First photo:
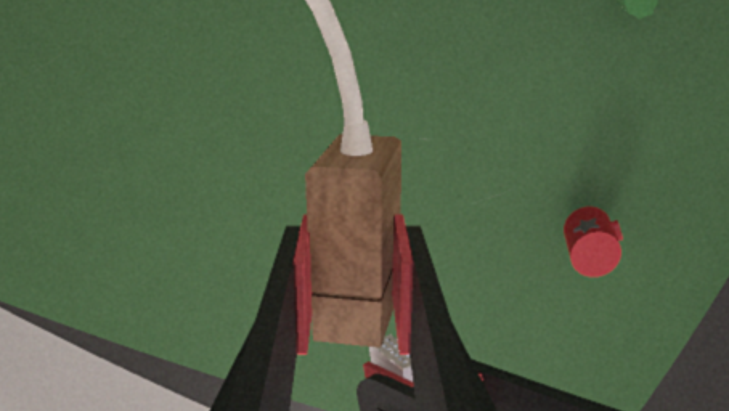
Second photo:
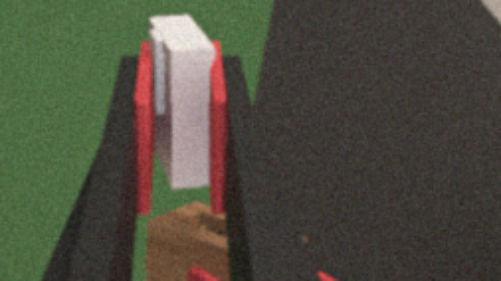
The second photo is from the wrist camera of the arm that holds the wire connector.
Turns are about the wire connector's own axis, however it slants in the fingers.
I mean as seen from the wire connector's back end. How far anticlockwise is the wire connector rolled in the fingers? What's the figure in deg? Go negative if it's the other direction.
12
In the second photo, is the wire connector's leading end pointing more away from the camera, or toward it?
away
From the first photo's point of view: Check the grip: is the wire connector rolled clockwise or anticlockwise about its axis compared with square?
clockwise
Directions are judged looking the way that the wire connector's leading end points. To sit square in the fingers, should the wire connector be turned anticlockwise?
no
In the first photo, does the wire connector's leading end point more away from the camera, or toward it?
toward
